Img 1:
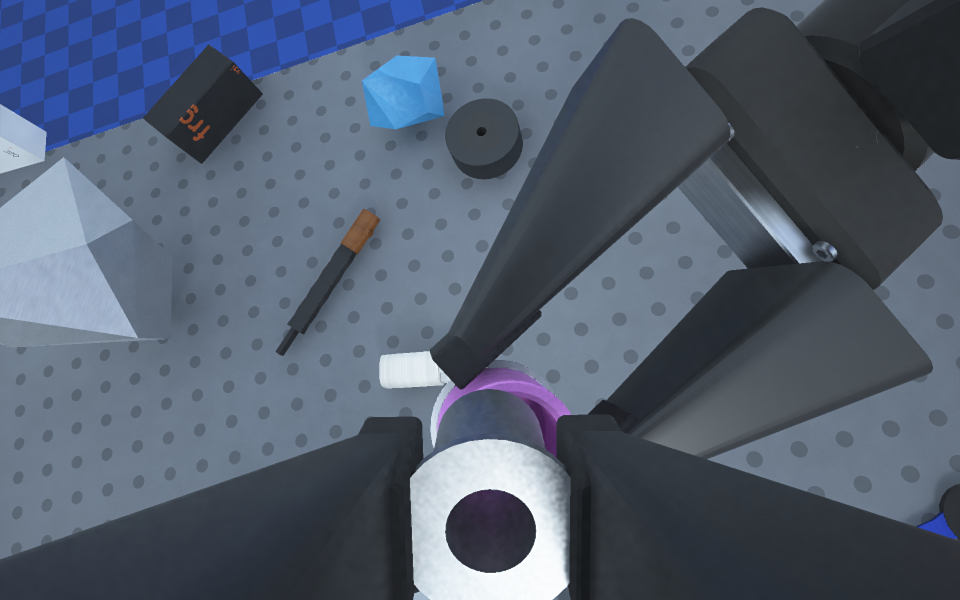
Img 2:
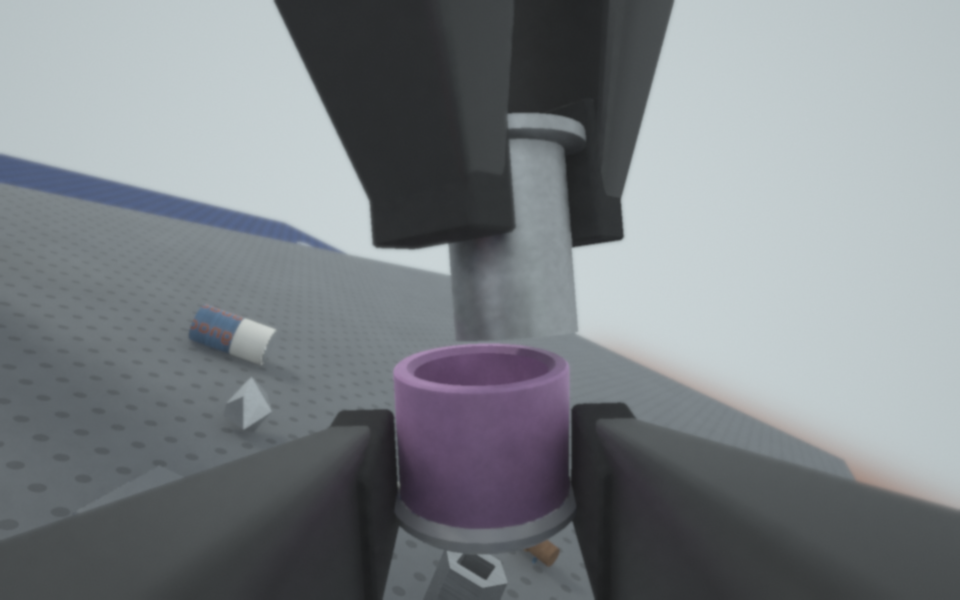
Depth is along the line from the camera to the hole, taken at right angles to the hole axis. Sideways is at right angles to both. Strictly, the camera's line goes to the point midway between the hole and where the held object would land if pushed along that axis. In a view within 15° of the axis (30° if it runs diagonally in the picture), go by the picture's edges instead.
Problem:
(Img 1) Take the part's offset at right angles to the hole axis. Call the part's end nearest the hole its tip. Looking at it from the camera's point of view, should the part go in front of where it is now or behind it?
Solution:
behind
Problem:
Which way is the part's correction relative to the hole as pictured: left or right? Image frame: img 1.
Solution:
Right
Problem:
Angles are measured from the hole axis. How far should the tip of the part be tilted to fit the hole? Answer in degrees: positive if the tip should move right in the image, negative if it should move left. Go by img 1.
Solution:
-9°
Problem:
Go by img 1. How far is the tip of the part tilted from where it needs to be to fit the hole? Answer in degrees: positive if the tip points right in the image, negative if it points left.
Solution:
+9°
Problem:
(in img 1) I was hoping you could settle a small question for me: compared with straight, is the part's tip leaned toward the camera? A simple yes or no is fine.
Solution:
Yes
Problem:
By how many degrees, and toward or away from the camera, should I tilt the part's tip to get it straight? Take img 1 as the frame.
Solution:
6 degrees, away from the camera.
